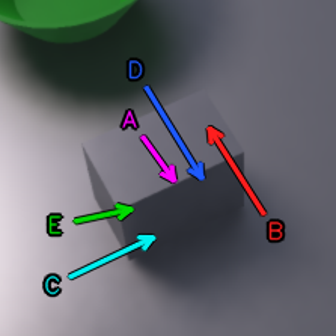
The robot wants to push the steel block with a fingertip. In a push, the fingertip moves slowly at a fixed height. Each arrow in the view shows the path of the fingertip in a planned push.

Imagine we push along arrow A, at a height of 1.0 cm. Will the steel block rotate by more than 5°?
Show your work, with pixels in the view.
The push goes from (143, 137) to (173, 180).
In the view, it goes mostly down.
The center of mass is at (166, 175). Projected to the push's height, it's at (168, 193).
The push's line passes right of the center of mass.
Pushing down, right of the center of mass, turns it clockwise.
Answer: Yes.
